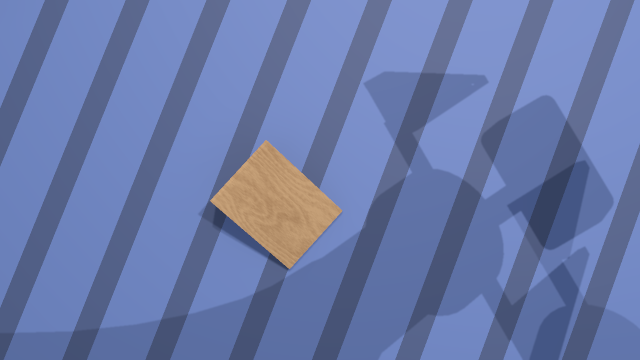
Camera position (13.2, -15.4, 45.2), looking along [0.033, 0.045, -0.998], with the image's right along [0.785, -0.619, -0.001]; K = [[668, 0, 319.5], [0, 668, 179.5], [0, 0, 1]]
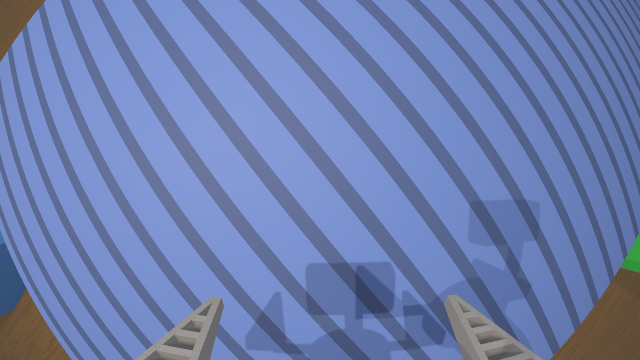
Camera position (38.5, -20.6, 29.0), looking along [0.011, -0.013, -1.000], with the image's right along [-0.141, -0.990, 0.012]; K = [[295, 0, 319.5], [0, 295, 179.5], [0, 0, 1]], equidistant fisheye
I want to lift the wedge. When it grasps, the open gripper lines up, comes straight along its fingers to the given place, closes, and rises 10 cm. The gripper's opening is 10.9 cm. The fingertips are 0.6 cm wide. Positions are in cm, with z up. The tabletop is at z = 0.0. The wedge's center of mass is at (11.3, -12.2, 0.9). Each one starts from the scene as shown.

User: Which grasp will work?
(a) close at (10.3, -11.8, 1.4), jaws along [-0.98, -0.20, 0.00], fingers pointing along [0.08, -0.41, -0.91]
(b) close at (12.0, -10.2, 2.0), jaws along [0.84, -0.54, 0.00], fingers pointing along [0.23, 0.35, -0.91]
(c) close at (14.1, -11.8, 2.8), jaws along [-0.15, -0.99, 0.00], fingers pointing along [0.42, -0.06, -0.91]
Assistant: (a)

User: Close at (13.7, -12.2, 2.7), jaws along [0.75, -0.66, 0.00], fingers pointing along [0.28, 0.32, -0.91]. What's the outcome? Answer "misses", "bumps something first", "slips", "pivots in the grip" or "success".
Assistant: slips

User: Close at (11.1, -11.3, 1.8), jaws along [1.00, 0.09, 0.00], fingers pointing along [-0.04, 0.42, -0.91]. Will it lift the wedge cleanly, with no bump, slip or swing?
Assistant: Yes
